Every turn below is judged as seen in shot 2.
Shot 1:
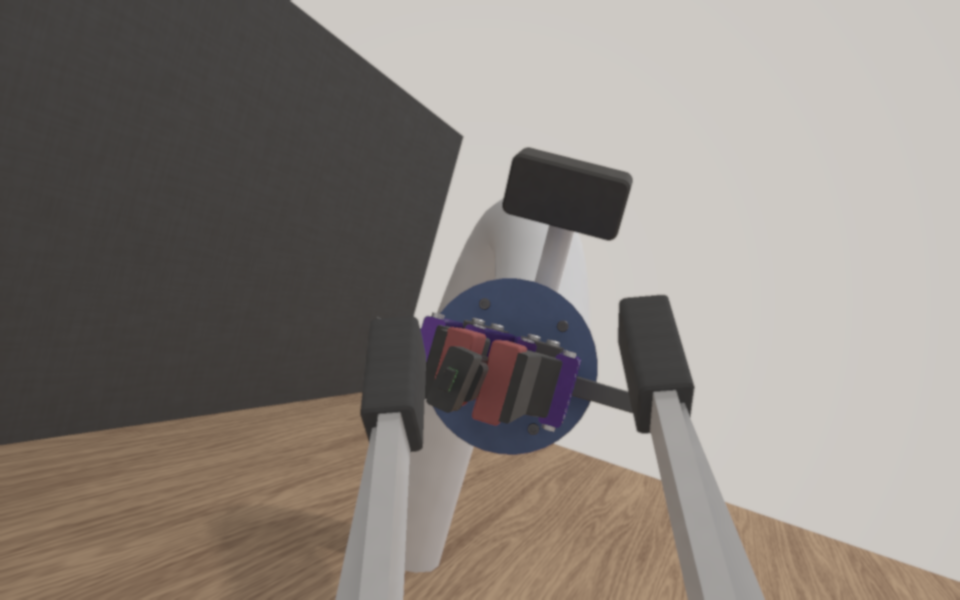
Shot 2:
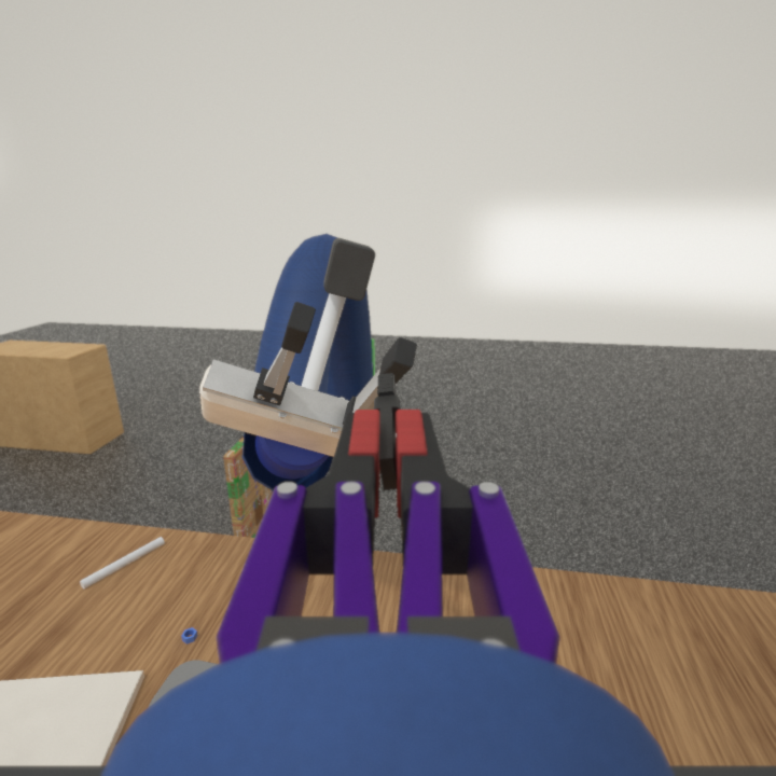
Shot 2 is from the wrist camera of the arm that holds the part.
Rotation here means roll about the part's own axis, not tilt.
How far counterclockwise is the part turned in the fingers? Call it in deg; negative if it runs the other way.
+7.2
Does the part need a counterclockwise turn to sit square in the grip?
no
